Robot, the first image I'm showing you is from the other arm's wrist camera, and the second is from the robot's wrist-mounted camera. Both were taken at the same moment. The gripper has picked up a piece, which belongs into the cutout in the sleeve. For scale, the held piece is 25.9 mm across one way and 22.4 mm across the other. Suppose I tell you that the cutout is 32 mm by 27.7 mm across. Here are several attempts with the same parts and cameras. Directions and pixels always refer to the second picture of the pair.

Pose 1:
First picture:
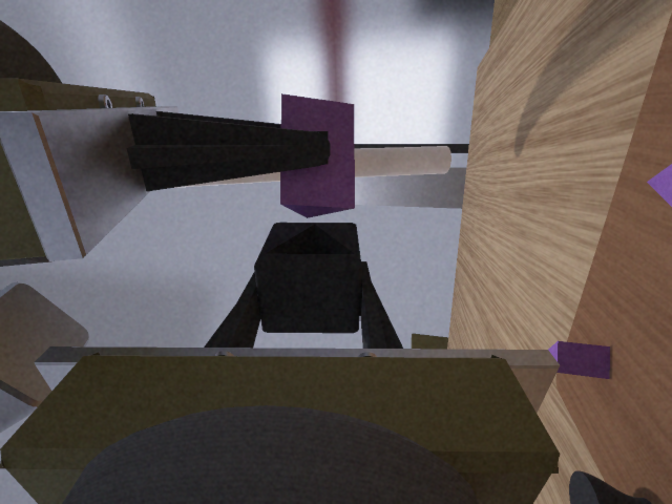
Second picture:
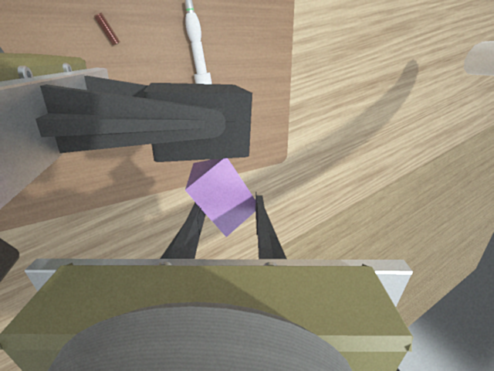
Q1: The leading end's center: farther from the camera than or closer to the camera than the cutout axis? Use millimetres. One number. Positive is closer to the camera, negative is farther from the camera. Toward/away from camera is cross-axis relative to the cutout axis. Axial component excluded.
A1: -1.3
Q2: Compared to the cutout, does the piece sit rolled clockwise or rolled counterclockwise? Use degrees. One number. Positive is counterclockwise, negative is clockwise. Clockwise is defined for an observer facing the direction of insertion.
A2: 16
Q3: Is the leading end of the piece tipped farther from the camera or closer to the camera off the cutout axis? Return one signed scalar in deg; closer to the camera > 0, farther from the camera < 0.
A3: 2
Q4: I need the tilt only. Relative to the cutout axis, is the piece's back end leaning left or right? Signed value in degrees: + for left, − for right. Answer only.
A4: -32
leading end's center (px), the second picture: (201, 169)
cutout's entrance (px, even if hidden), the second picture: (200, 146)
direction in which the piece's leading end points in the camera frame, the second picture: [-0.48, -0.71, -0.52]
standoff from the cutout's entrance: 12.8 mm

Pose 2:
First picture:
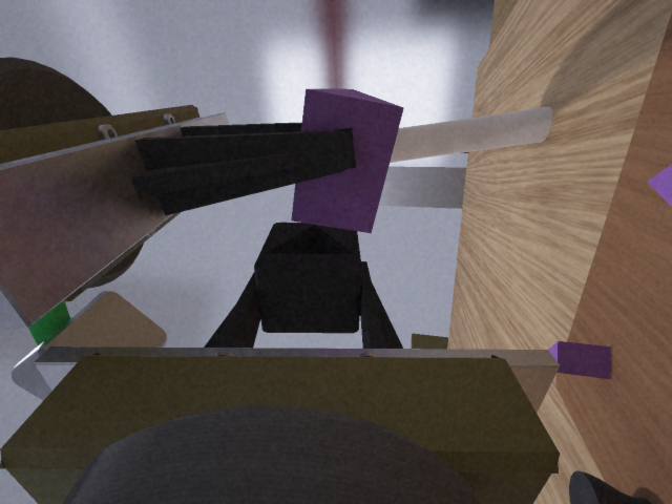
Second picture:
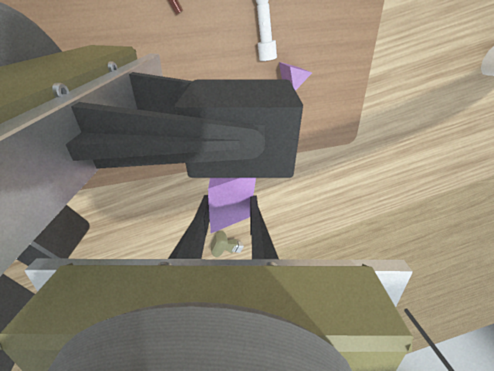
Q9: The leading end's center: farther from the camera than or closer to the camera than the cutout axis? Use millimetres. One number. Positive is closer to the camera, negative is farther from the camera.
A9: -8.5
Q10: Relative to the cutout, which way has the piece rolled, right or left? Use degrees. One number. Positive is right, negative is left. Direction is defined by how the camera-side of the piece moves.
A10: 0
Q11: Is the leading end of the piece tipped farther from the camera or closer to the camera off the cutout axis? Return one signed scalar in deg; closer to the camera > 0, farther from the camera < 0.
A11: 10
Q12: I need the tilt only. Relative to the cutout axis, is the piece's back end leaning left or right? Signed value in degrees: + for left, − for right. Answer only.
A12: 4
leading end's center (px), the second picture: (226, 170)
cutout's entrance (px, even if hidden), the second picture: (241, 154)
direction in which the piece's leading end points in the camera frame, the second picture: [0.08, -0.69, -0.72]
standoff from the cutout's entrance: 13.5 mm

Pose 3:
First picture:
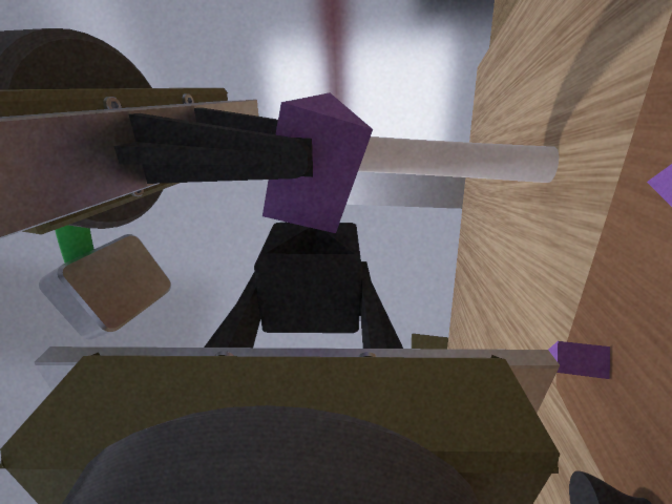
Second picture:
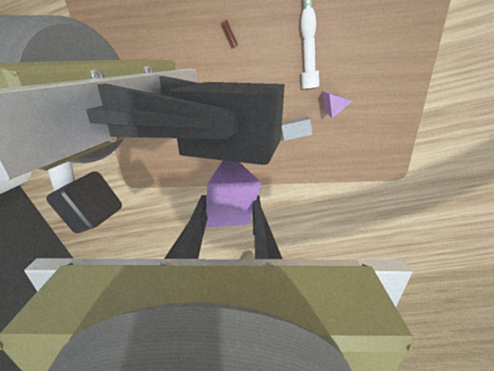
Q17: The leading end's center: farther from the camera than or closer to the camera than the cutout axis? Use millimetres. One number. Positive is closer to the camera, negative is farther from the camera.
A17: 3.1
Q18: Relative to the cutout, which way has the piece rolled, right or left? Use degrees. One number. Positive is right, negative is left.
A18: -2
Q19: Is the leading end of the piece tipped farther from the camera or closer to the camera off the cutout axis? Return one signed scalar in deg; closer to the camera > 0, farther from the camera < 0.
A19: 20
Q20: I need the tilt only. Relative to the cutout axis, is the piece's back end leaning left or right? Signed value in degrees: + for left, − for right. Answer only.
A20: 7
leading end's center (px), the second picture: (232, 171)
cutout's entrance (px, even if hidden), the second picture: (233, 146)
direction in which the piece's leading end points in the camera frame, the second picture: [0.14, -0.66, -0.74]
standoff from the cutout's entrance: 11.9 mm

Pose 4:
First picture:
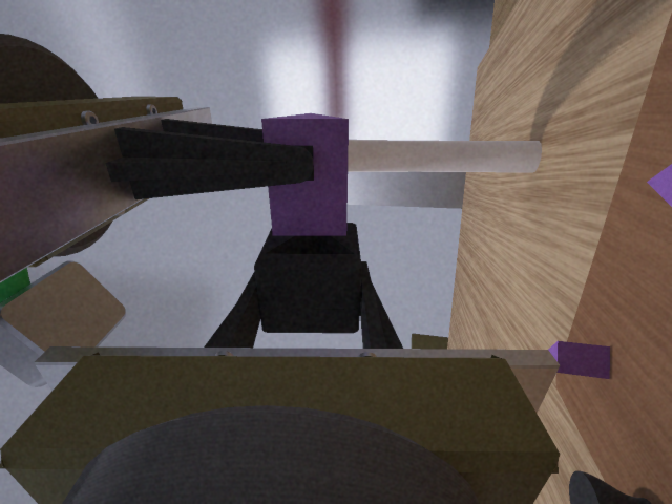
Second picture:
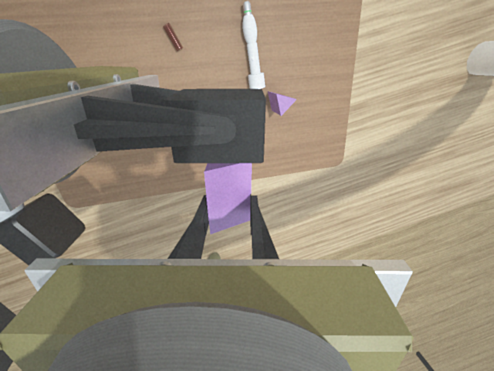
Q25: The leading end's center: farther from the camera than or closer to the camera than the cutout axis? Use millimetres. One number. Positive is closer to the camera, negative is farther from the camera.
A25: 0.0
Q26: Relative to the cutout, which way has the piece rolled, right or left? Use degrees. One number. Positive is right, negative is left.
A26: 0
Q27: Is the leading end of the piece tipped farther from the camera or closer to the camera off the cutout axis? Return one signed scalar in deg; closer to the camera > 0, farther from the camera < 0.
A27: 0
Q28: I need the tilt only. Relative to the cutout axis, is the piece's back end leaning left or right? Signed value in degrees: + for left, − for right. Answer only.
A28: 0
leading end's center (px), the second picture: (222, 160)
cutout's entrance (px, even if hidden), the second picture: (222, 149)
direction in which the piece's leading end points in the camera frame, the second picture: [0.00, -0.88, -0.48]
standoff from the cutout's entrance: 6.3 mm
